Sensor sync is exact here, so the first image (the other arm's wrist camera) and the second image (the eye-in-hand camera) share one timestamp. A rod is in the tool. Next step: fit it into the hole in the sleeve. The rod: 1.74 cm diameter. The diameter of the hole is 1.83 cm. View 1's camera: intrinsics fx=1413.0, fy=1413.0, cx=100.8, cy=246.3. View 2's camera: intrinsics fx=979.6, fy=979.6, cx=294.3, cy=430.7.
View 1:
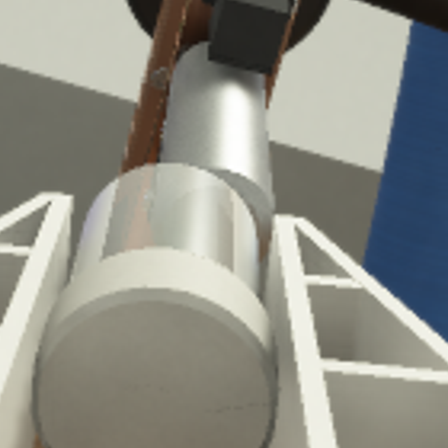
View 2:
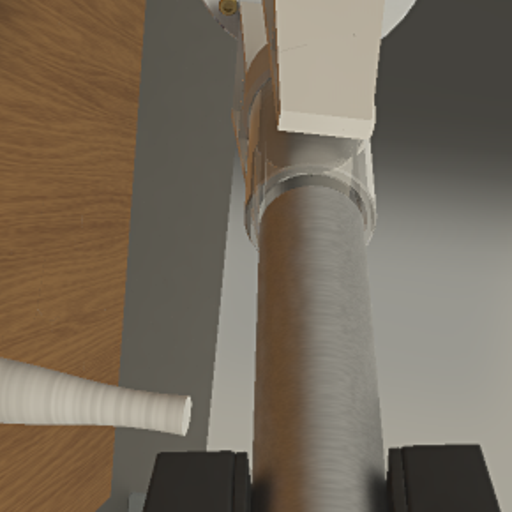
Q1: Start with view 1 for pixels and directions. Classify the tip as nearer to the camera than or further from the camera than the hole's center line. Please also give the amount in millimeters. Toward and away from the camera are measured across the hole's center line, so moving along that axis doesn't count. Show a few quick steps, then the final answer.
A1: View 1: tip at (212, 230), hole at (169, 244)
View 2: tip at (311, 223), hole at (310, 221)
Let g be the gap along the axis, d the offset away from view 1's camera, and s the offset to the right in view 1
s ≈ 5.8 mm
In view 1 it looks 2.5 mm out along the axis: 0.38 g - 0.93 d + 0.04 s = 2.5
In view 2 it looks 0.3 mm out along the axis: 0.6 g - 0.15 d - 0.79 s = 0.3
Solving: g = 8.4 mm, d = 1.0 mm
Answer: 1.0 mm further
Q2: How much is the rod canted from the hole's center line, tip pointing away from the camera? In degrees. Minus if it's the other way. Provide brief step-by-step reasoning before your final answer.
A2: Tip at (212, 230)
50 mm back along its center line: (216, 122)
If it were straight, that would be at (215, 124)
The difference has a component of 2.2 px nearer to the camera
At about 5.58 px/mm, that's 2.2 / 5.58 = 0.4 mm
Its rear end leans asin(0.4 / 50) = 0° that way
Answer: 0
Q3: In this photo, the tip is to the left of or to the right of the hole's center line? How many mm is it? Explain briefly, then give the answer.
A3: Tip at (212, 230), hole at (169, 244)
Gap along the axis ≈ 8.3 mm
Pushed straight in, it lands at (211, 253)
Its miss has a component of 43.1 px to the right
Scale that way ≈ 7.47 px/mm
Offset = 43.1 / 7.47 = 5.8 mm
Answer: 5.8 mm right
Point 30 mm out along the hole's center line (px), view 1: (176, 171)
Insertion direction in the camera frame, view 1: [-0.08, 0.38, -0.92]
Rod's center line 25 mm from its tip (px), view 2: (314, 324)
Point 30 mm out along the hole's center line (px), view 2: (311, 338)
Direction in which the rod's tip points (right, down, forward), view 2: [-0.01, -0.75, 0.66]
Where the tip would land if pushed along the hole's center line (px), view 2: (311, 193)
